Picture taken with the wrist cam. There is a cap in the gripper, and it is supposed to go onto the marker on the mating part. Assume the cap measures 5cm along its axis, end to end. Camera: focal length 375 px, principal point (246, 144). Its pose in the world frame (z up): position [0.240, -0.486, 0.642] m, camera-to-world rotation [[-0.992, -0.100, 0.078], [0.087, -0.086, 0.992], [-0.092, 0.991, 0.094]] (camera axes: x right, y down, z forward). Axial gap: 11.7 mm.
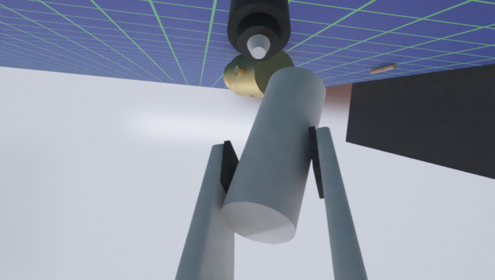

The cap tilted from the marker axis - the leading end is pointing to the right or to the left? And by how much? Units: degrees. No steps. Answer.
14 deg right
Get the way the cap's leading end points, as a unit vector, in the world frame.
[-0.15, 0.70, -0.70]
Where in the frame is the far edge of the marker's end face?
(258, 58)
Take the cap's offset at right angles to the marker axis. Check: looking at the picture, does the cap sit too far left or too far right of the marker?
Too far right
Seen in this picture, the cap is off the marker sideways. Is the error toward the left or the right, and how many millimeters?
Toward the right, 12.0 mm
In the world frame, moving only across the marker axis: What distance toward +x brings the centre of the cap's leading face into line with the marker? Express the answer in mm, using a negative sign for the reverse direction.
12.6
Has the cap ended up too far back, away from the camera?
Yes
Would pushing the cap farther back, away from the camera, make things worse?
Yes
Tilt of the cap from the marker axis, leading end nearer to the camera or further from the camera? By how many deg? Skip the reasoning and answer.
1 deg nearer
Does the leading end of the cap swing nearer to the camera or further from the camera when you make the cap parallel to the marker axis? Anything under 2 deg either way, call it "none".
none
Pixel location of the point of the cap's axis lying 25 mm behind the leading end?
(279, 146)
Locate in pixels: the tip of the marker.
(258, 53)
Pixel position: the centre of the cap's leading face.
(296, 89)
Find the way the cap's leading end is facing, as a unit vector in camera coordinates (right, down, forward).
[0.27, -0.74, 0.62]
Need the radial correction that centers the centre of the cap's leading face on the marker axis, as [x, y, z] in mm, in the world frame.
[12.6, -4.7, -3.4]
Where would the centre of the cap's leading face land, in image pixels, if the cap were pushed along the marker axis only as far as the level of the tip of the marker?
(294, 68)
